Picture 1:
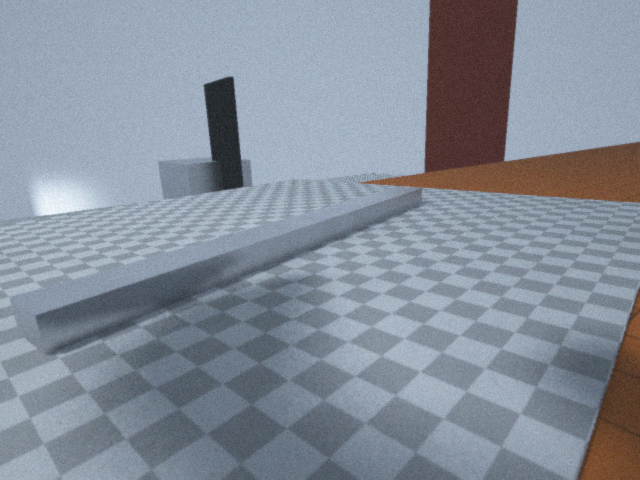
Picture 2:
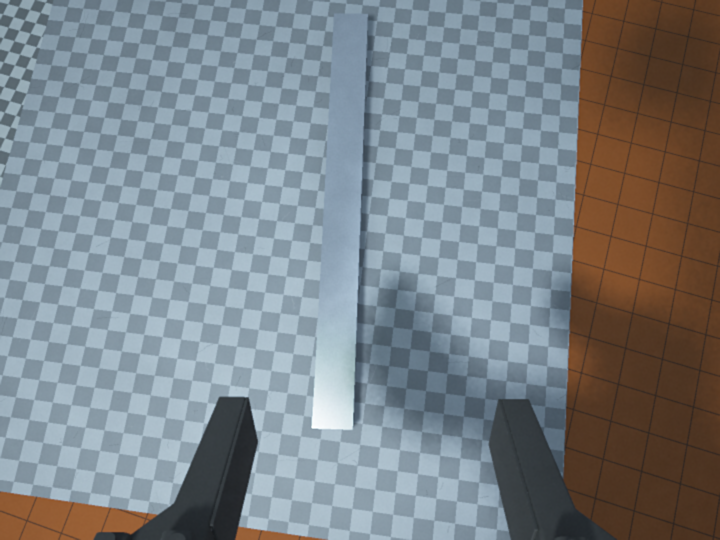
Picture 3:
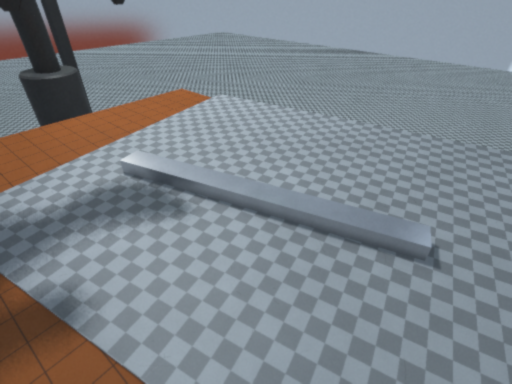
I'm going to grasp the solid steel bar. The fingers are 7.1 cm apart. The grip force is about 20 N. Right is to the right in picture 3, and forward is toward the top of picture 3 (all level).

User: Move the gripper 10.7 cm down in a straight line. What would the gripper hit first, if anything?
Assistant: Nothing
